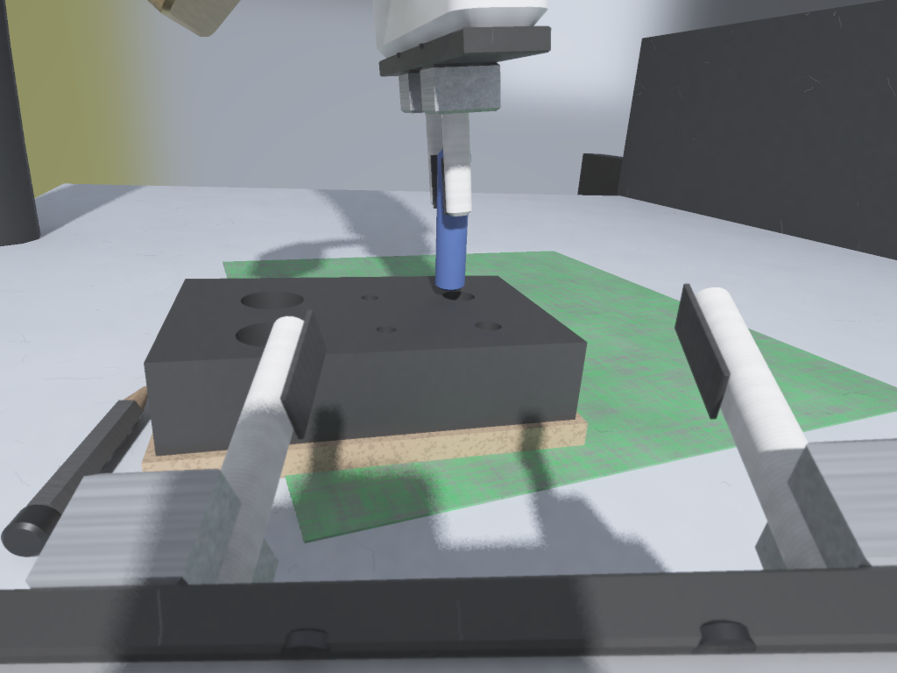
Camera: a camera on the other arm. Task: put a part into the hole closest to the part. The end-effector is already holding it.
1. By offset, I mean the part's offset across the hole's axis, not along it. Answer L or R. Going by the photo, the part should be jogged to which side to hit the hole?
R
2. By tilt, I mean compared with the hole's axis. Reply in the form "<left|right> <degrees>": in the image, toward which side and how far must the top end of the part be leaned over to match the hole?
right 2
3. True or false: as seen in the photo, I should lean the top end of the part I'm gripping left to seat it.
False
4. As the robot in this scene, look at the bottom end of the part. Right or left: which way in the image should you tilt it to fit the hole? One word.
left
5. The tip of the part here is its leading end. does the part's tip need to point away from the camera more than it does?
no
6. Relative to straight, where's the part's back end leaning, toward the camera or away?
It's leaning toward the camera.
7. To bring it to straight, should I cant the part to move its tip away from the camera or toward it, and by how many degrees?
Tip toward the camera, 9°
